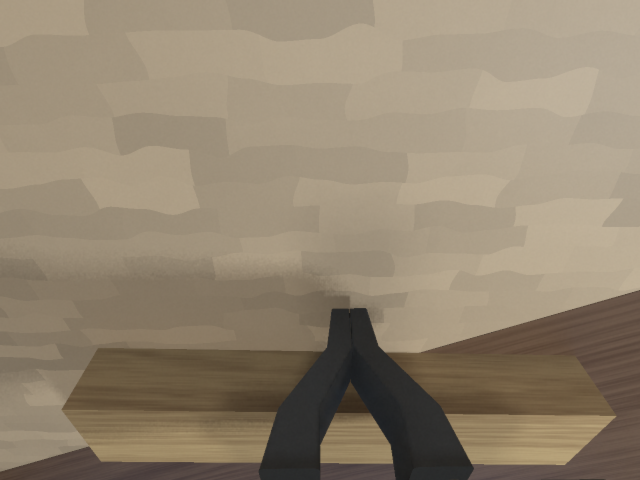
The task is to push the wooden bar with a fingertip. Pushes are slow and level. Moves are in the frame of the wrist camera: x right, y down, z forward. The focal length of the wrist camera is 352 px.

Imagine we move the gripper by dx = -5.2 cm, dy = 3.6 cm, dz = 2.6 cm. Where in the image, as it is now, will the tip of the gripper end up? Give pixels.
(224, 395)

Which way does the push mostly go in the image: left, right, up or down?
left

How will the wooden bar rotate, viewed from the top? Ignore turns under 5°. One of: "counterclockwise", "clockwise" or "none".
counterclockwise

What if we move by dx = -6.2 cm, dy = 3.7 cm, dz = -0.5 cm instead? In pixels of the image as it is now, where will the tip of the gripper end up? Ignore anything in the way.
(174, 436)

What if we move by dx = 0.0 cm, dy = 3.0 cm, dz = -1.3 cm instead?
(351, 429)
